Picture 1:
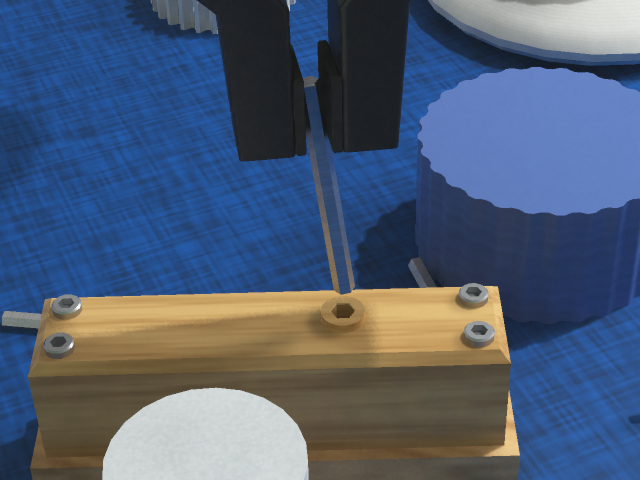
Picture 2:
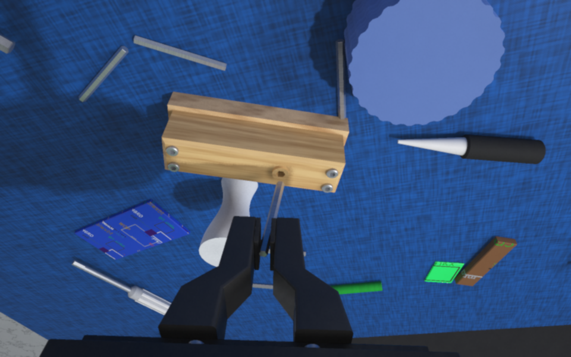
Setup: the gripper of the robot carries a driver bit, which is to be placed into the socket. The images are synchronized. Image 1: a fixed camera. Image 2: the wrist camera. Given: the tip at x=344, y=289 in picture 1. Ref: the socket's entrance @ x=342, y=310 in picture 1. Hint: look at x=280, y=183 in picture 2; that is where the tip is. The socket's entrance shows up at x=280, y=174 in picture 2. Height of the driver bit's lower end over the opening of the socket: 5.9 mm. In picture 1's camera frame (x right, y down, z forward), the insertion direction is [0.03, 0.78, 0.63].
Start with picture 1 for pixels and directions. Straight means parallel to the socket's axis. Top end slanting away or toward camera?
away

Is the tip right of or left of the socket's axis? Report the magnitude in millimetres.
0.4 mm right

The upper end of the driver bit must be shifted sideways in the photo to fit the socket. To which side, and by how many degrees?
Right, 7°

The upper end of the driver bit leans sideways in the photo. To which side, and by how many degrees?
Left, 7°

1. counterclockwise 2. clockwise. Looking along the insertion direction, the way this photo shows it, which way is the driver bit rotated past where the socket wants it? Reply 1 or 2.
1

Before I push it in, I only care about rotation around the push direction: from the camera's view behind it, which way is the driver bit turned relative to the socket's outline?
Counterclockwise
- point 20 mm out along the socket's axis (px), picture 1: x=340, y=228
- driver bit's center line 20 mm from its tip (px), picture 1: x=329, y=200
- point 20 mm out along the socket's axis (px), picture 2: x=278, y=204
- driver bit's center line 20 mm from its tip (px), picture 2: x=273, y=212
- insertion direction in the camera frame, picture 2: [0.04, -0.72, 0.70]
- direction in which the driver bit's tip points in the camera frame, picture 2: [0.15, -0.63, 0.76]
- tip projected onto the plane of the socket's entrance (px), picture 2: x=281, y=175
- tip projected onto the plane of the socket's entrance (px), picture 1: x=345, y=312

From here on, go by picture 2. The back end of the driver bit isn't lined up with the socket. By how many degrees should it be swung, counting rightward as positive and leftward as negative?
+6°
